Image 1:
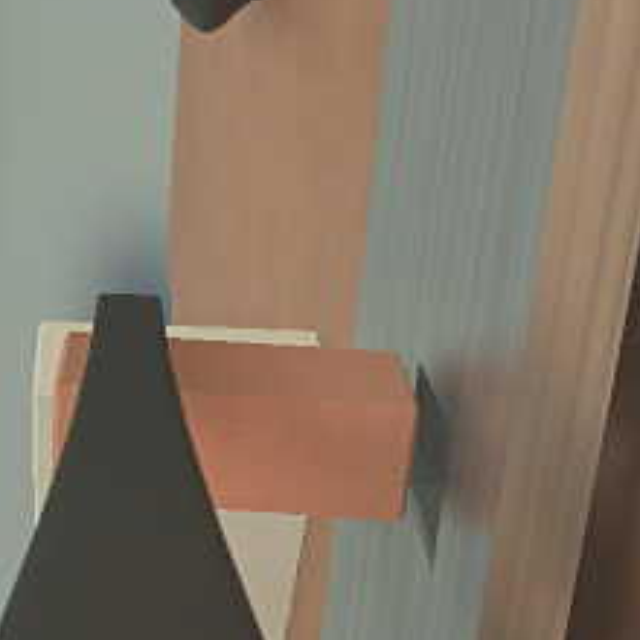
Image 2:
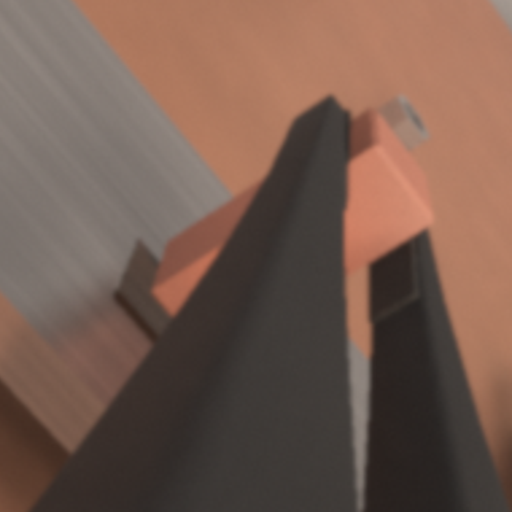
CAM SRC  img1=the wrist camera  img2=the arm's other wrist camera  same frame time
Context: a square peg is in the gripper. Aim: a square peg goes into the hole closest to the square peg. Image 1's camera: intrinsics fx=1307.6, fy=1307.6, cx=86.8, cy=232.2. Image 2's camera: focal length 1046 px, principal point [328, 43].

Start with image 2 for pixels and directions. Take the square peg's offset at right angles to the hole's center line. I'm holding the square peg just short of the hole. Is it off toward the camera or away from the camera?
It's off away from the camera.
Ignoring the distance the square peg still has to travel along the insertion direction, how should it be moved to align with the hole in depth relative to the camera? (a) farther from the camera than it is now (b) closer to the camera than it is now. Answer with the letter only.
b
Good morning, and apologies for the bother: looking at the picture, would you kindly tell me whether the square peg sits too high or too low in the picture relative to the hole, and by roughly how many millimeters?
Too low, by 1 mm
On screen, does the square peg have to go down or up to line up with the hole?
Up
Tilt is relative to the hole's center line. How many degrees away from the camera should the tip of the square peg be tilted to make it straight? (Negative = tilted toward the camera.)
2°
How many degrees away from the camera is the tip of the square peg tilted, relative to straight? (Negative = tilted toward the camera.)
-2°
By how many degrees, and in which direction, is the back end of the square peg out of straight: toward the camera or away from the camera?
2°, away from the camera
